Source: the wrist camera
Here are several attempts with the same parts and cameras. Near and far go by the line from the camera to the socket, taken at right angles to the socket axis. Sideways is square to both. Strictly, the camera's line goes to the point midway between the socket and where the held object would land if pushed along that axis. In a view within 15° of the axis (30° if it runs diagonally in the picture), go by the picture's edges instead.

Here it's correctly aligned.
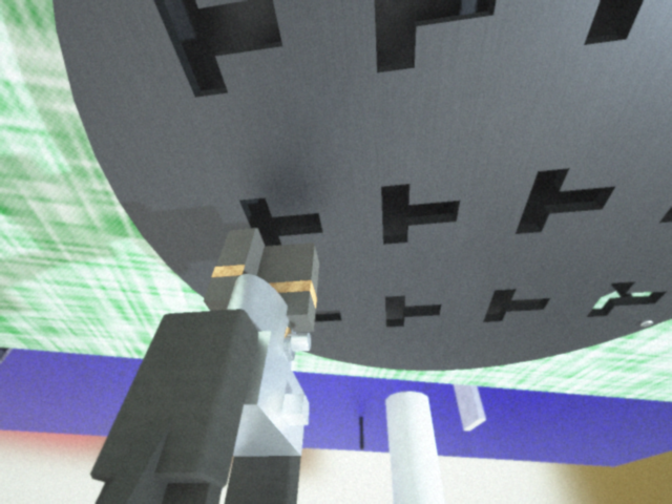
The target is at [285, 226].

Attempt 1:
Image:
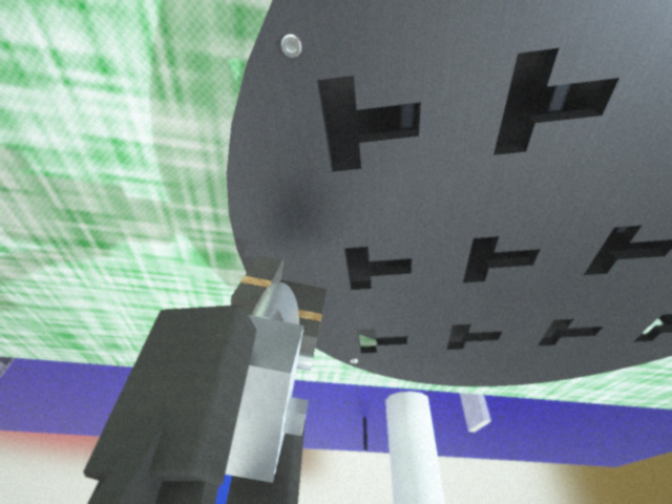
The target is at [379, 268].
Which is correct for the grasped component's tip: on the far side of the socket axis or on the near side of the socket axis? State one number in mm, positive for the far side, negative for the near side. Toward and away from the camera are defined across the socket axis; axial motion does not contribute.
-4.1

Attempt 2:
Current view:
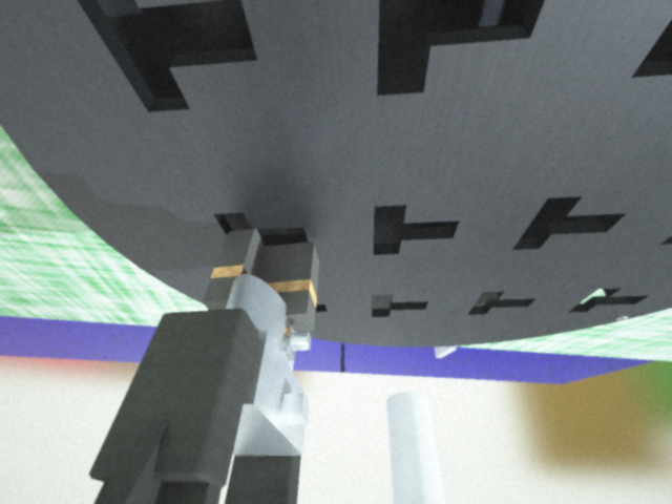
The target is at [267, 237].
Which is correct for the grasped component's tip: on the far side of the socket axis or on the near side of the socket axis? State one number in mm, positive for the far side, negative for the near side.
2.8

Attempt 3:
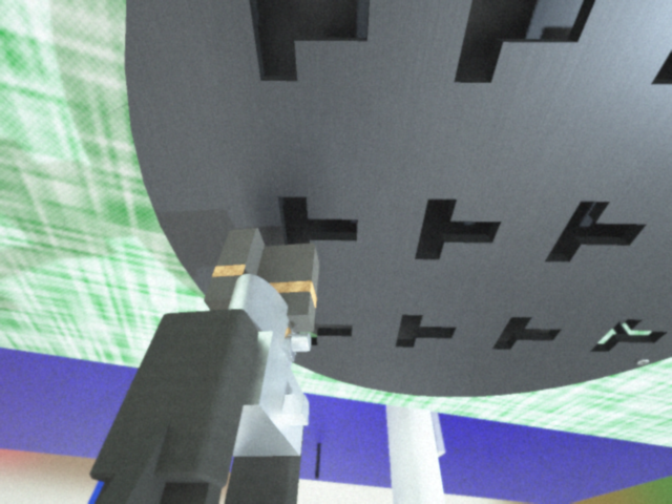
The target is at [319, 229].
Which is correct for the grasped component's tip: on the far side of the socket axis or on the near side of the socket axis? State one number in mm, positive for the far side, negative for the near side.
6.1

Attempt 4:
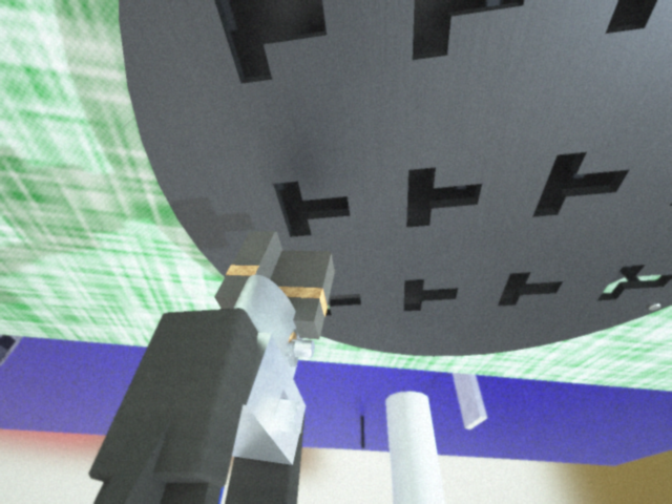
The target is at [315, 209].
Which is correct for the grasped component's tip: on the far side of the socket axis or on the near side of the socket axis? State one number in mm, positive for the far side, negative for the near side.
2.8

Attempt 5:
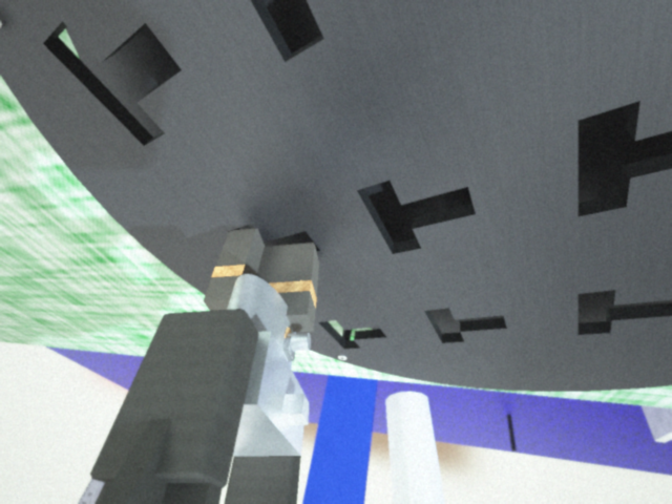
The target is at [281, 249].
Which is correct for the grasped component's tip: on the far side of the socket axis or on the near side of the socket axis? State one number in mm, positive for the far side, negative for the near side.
-0.2

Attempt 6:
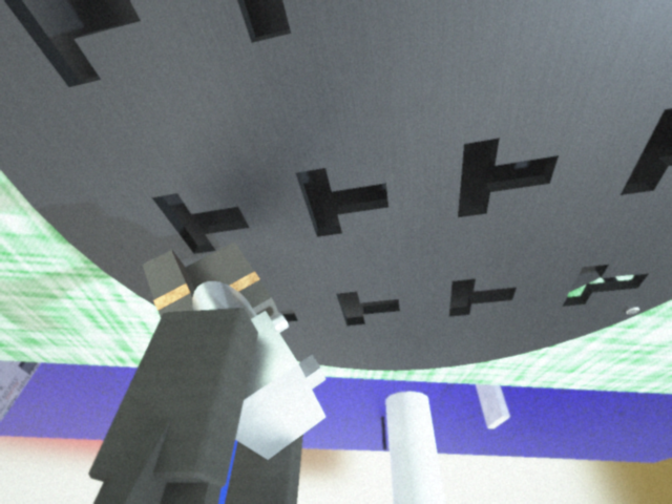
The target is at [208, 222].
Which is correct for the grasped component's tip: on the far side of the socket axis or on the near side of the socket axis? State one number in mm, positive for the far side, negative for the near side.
4.3

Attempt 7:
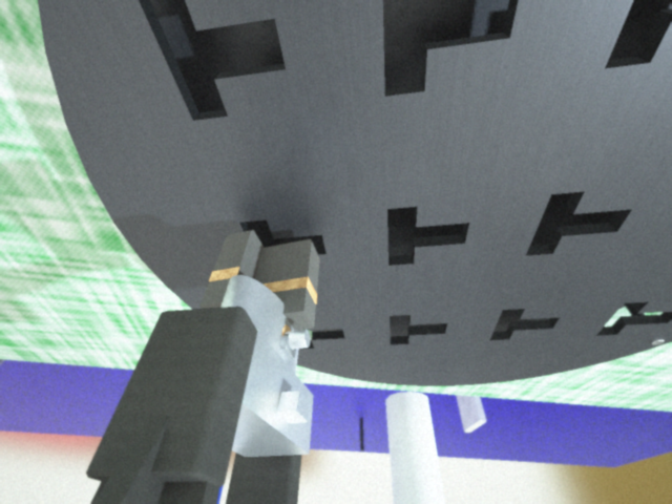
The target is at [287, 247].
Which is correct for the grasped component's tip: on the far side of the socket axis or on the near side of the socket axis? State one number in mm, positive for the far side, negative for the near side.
-2.0
